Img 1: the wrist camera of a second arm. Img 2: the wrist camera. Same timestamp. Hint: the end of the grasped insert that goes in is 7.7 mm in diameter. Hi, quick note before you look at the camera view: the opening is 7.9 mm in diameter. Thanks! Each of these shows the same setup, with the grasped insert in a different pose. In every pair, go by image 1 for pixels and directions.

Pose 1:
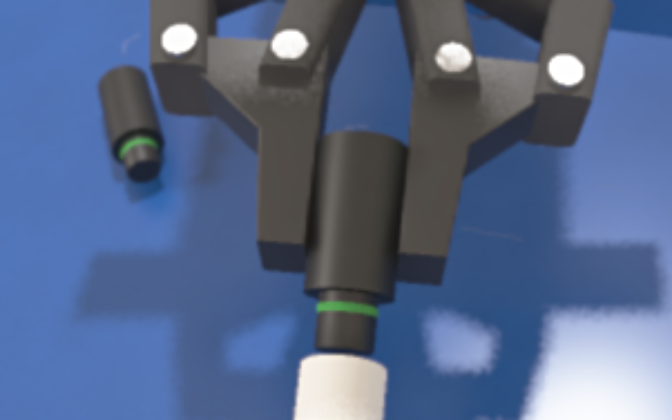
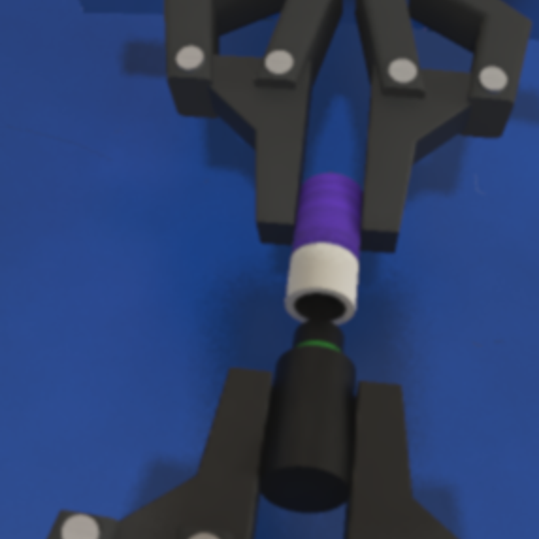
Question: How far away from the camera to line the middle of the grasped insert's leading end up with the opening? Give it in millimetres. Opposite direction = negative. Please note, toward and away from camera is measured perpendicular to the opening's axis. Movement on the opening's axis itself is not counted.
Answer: -3.0
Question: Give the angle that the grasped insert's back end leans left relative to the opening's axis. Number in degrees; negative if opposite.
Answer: 1
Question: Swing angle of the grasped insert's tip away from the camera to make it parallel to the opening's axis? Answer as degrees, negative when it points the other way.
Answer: -11

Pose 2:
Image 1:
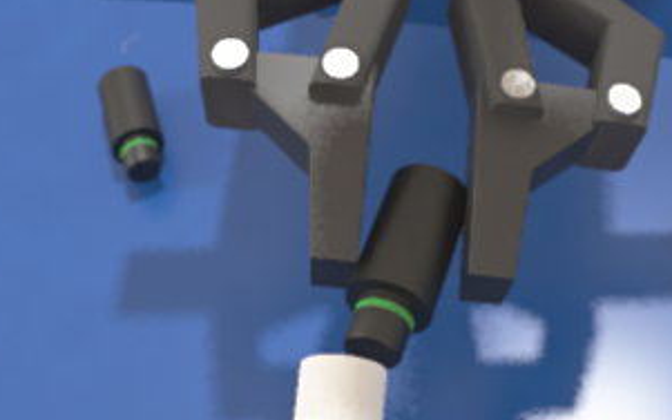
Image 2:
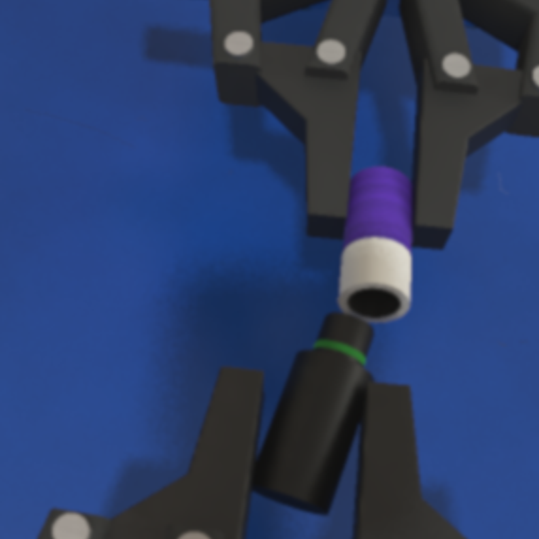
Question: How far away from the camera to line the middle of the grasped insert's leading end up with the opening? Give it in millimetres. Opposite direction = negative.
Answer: -1.8
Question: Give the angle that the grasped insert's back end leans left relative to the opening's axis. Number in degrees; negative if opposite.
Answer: -13
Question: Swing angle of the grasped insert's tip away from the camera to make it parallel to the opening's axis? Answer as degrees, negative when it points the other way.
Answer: 12

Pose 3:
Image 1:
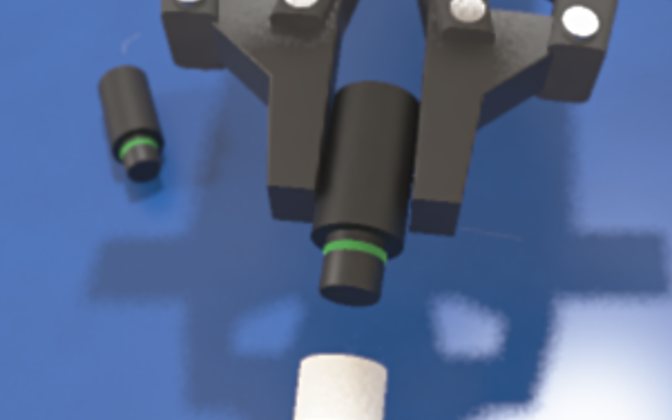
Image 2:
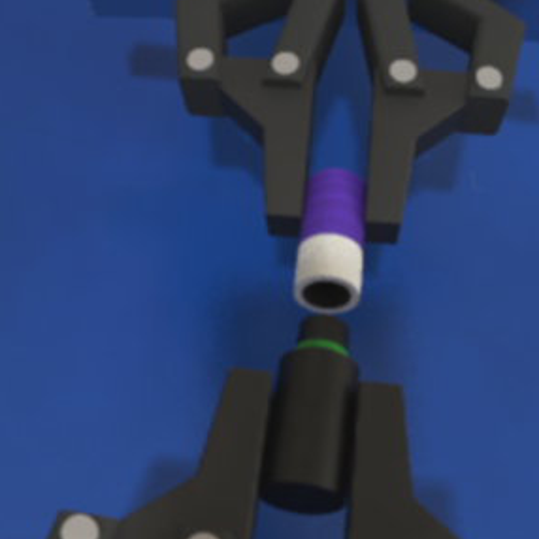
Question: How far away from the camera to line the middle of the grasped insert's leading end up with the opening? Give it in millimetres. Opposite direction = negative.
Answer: 3.2
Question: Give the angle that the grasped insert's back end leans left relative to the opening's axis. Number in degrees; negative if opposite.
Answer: -2
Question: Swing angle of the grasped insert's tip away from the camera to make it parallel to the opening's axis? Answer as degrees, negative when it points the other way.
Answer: -1

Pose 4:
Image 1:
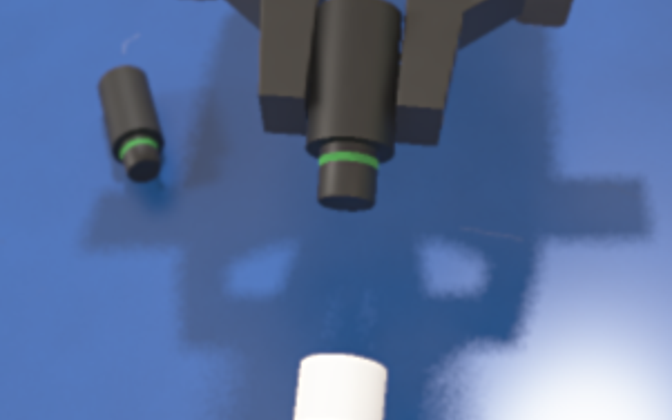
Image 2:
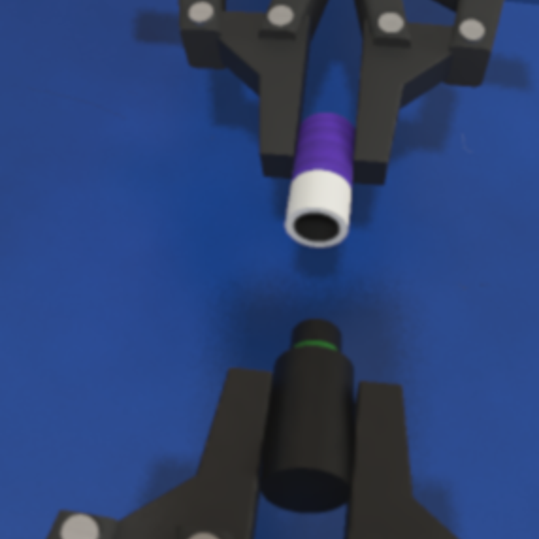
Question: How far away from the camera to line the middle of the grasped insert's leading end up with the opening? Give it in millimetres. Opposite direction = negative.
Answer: 1.2
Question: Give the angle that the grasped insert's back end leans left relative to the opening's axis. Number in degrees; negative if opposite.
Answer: 2
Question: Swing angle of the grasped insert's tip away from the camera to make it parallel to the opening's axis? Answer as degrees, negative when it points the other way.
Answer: -10
